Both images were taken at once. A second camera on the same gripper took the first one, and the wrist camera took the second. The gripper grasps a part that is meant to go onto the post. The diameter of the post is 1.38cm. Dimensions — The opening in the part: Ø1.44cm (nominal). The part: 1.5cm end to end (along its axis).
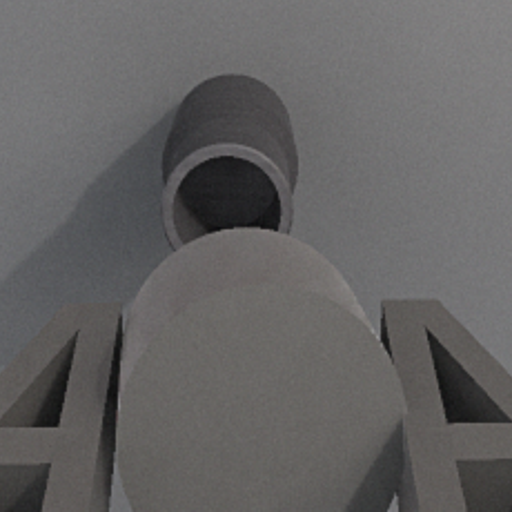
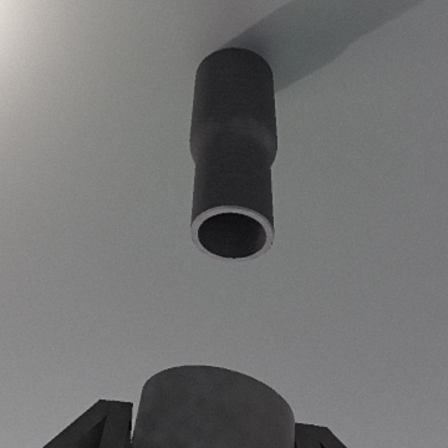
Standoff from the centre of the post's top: 30.6 mm
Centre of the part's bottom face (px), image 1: (244, 352)
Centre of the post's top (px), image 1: (226, 211)
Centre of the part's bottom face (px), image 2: (216, 407)
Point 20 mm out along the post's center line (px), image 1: (222, 267)
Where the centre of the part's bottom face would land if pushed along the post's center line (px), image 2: (221, 221)
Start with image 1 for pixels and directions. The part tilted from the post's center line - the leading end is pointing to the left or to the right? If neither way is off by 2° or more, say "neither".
Left
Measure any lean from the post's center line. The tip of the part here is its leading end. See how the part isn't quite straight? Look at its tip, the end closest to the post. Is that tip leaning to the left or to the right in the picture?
Left
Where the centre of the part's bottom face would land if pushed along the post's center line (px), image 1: (245, 244)
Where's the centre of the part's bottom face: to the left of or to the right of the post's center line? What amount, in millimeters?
1.9 mm right
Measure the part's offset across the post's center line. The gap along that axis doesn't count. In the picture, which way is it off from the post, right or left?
right
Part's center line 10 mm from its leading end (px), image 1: (256, 402)
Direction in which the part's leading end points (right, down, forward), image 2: [0.21, -0.59, 0.78]
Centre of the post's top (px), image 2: (231, 236)
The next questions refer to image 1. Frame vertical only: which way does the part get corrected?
Toward the top
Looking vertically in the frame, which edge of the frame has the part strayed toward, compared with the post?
The bottom edge
